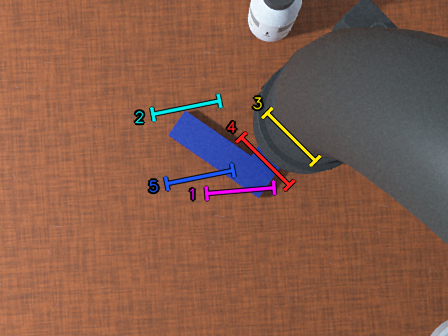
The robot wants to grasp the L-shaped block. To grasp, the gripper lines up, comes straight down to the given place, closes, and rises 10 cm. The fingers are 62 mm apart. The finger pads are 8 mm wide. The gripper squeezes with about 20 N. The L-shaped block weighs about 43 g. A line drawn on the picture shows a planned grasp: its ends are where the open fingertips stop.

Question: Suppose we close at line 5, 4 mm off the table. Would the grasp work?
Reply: No.
